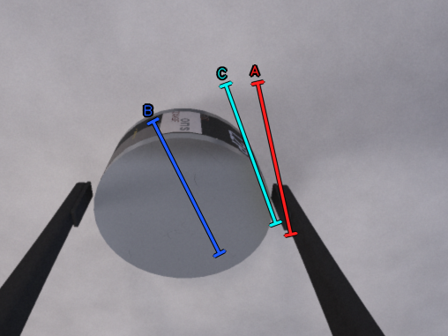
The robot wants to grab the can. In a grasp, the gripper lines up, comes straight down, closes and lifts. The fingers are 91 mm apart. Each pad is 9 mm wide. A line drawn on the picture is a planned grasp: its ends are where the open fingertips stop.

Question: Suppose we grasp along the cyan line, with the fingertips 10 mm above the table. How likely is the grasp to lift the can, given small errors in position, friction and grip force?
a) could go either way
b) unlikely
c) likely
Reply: b
